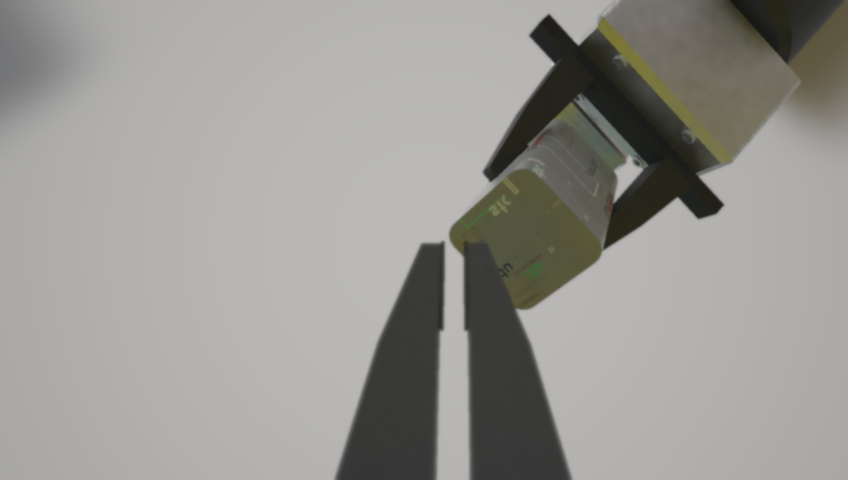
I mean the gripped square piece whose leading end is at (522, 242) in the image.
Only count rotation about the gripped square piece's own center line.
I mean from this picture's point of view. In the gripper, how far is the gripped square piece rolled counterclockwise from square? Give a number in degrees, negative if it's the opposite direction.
0
